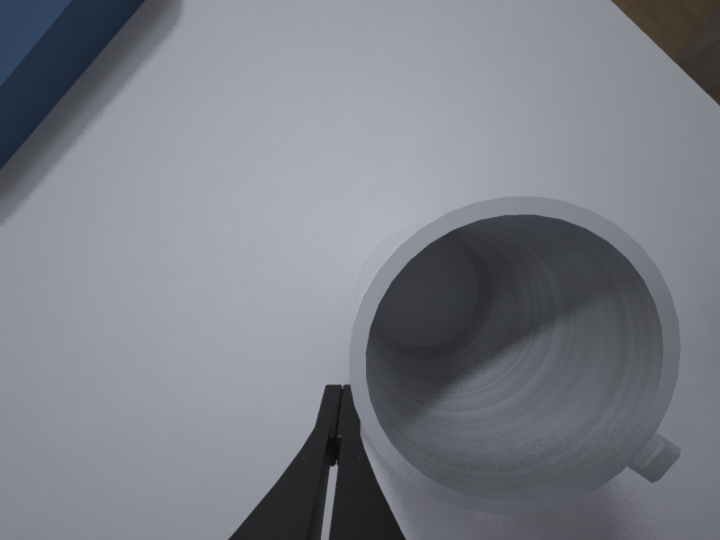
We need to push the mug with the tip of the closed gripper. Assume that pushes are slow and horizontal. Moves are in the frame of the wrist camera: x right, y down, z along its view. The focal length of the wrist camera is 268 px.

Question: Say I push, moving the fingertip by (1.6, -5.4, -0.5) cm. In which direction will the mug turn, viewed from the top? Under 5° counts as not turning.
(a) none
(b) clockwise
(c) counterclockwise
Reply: b

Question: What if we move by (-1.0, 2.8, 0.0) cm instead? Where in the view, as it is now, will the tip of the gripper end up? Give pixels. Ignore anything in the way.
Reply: (323, 450)

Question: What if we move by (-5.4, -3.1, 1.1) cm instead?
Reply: (246, 330)
